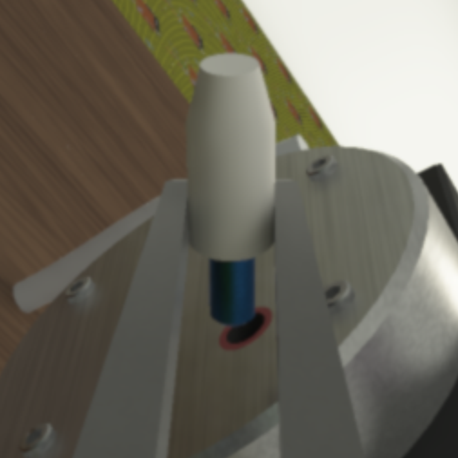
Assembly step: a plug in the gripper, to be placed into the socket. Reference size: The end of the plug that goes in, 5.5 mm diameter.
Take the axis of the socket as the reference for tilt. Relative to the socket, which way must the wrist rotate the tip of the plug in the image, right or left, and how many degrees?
Right, 27 degrees

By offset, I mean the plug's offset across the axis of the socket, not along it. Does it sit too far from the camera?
No.

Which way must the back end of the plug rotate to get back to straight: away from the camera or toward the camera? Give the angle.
Away from the camera, 12°

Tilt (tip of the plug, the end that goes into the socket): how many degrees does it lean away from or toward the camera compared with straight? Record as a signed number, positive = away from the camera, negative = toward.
12°
